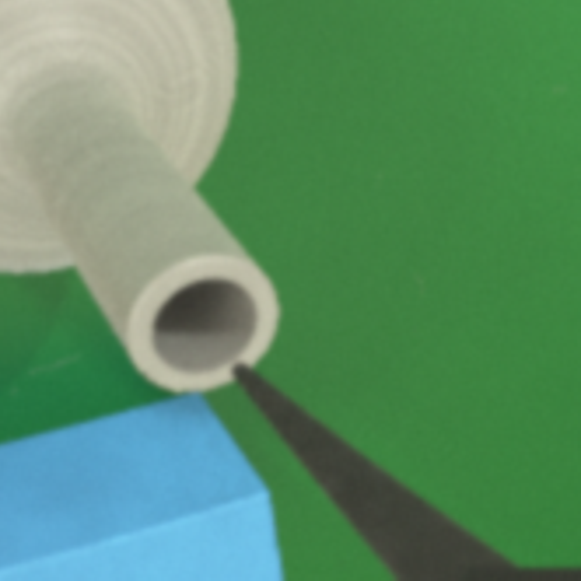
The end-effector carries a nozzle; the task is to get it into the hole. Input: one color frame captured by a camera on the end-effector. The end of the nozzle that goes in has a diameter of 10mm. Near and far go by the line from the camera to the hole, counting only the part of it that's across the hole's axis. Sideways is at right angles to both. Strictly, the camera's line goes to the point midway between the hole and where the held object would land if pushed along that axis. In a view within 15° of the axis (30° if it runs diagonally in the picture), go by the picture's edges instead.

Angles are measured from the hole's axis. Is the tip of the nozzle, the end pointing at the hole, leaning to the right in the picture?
No
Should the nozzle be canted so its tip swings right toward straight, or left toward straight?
Right
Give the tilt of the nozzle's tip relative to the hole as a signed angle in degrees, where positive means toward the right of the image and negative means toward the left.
-5°
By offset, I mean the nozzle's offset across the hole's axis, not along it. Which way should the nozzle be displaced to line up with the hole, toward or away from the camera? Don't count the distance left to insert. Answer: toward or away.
away
